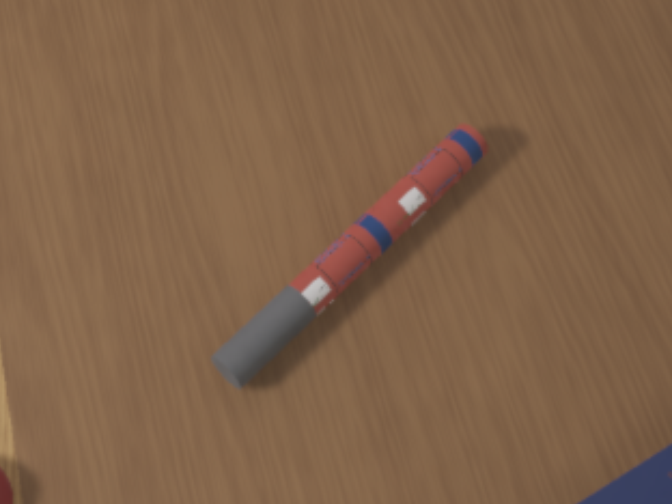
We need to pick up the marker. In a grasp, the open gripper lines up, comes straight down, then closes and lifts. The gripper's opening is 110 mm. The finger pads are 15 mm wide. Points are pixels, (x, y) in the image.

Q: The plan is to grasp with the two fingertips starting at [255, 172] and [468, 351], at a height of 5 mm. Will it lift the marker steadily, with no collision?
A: Yes.
